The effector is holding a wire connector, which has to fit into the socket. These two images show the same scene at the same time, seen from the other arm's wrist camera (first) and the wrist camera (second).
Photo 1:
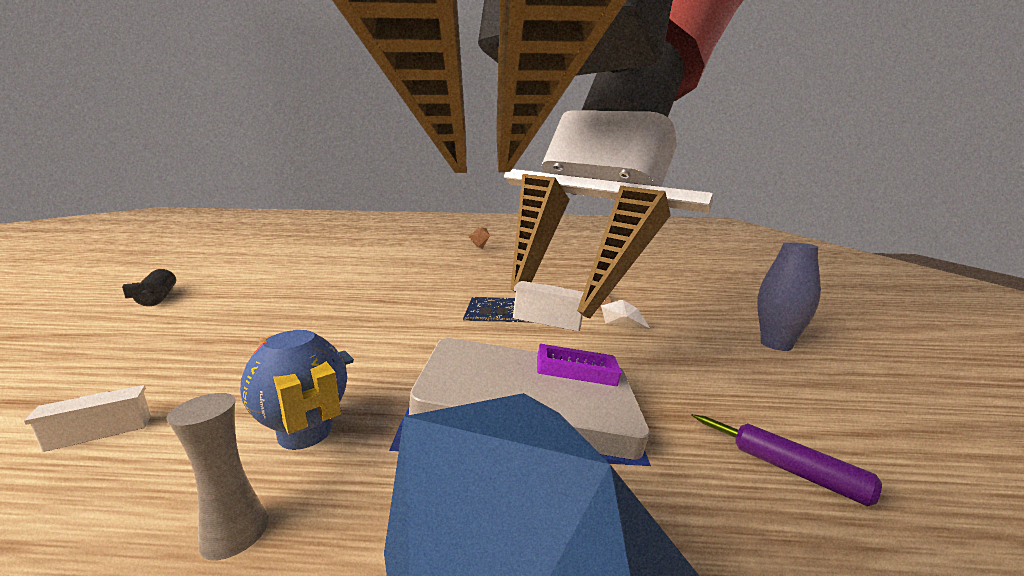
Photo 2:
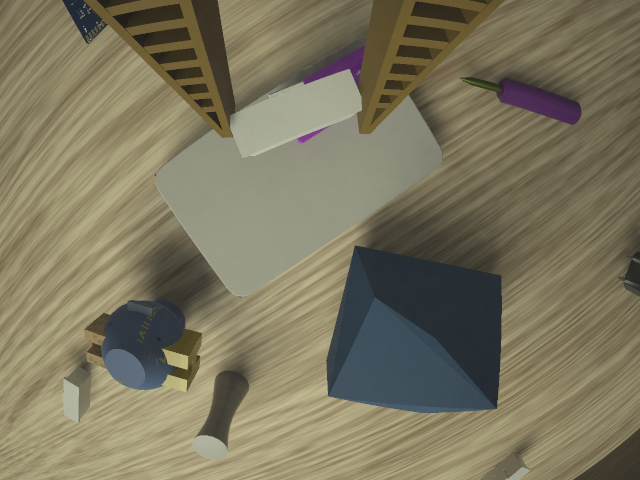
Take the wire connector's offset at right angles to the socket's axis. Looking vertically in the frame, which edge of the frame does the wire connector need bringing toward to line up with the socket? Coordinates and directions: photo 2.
The top edge

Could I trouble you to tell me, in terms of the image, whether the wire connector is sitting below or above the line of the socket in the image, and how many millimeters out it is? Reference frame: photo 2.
Below, 13.3 mm

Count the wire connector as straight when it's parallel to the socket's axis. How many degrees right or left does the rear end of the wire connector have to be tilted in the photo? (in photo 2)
1.8° right.

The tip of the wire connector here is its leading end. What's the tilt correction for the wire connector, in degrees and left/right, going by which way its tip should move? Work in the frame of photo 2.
1.8° left

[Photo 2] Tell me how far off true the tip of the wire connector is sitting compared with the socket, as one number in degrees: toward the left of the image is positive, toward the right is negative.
-1.8°

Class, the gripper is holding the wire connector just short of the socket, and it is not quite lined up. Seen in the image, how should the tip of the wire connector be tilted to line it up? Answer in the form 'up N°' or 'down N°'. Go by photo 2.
down 1.5°

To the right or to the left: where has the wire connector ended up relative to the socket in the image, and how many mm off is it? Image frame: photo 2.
To the left, 14.5 mm

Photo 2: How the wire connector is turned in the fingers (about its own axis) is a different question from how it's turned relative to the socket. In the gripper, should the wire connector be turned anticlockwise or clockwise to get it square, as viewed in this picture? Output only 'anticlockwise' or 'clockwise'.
clockwise

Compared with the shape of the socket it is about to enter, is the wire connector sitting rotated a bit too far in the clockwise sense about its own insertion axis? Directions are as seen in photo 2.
Yes

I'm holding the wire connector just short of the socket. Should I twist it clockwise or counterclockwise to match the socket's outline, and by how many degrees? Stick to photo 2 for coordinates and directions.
Counterclockwise, 11.1 degrees.

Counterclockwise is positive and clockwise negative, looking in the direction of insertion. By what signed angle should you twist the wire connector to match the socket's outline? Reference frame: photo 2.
+11.1°
